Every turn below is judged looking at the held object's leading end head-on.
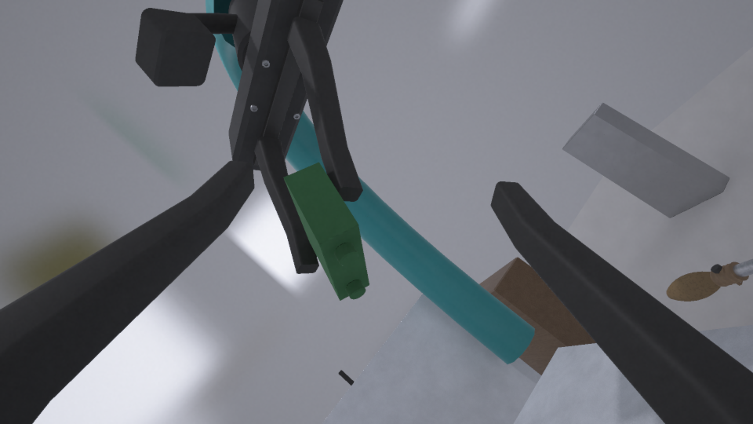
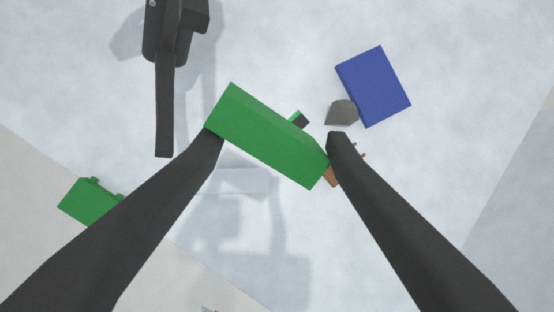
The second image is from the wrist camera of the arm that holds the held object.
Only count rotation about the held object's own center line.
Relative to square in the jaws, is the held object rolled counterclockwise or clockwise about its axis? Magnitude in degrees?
counterclockwise, 30°
